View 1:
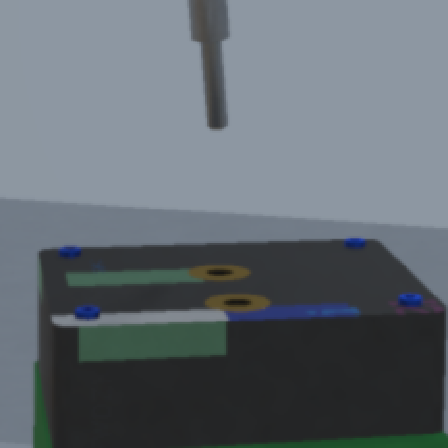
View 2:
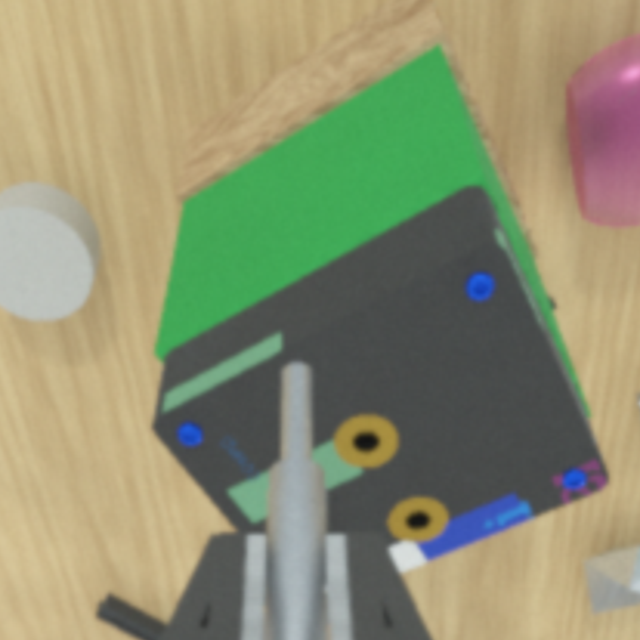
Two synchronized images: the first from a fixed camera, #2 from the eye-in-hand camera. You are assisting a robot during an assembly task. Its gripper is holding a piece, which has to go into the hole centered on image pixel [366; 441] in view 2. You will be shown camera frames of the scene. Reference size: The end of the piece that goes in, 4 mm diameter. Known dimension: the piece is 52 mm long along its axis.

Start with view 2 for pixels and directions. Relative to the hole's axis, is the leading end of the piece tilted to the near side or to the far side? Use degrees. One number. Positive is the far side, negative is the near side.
-13

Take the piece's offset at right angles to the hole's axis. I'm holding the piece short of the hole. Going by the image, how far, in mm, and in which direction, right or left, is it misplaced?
10 mm, left

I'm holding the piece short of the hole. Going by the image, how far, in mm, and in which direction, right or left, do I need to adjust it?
10 mm, right

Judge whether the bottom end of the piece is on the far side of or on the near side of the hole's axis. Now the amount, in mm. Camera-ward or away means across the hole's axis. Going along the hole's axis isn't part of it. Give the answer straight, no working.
Near side, 27 mm

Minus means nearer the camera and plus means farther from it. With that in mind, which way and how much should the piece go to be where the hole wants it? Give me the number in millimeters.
+27 mm

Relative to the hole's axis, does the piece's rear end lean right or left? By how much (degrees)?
Left, 1°
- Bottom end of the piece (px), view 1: [217, 127]
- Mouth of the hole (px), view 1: [219, 272]
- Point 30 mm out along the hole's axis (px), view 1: [221, 100]
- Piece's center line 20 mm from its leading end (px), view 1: [209, 26]
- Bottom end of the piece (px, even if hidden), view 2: [297, 370]
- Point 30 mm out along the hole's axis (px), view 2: [376, 564]
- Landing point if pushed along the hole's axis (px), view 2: [297, 295]
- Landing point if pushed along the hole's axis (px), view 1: [216, 235]

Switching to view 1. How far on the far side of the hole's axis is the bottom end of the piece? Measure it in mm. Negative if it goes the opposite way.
29

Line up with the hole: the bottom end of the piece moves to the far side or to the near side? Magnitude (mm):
Near side, 29 mm
